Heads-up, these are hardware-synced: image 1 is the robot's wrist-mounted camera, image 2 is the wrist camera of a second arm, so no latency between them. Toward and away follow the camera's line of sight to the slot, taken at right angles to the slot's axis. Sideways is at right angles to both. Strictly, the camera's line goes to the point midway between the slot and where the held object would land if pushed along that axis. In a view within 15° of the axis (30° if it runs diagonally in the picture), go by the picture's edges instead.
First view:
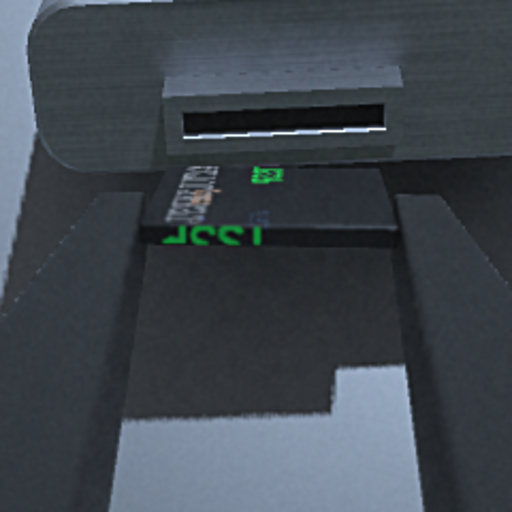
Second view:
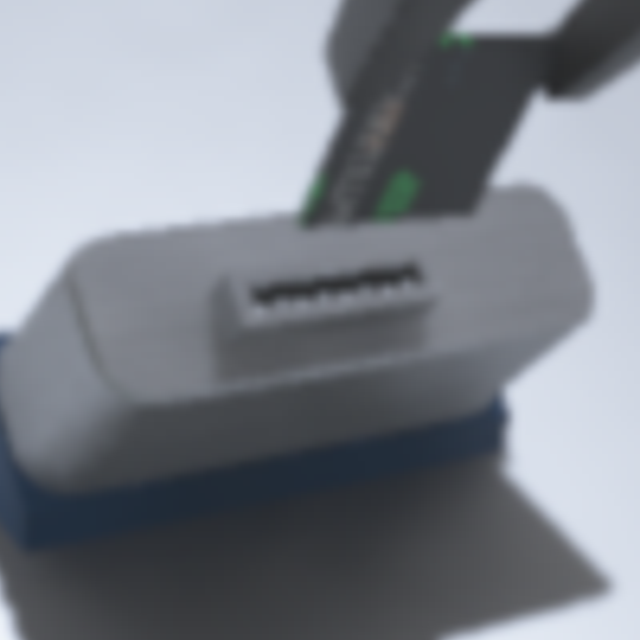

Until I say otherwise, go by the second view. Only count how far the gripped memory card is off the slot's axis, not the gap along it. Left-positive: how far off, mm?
1.5 mm
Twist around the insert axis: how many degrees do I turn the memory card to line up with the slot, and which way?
3°, counterclockwise
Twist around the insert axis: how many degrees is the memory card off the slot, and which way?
3°, clockwise
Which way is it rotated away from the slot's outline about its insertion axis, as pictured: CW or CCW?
CW
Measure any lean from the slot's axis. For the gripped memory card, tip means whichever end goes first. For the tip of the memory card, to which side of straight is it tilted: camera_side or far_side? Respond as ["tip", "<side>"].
["tip", "camera_side"]
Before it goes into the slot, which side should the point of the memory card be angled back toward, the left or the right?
It should be angled back toward the left.
